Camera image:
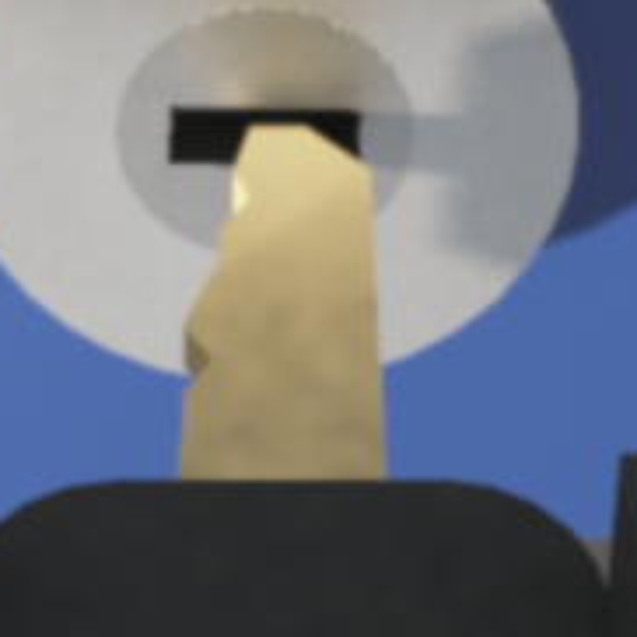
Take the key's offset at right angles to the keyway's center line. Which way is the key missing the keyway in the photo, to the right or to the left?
It's missing it to the right.
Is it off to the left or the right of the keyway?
right
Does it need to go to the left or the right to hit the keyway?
left
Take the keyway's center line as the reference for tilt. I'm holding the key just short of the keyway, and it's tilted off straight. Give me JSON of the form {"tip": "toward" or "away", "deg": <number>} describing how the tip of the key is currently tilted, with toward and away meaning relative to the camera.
{"tip": "toward", "deg": 8}
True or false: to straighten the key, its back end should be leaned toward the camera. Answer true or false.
true
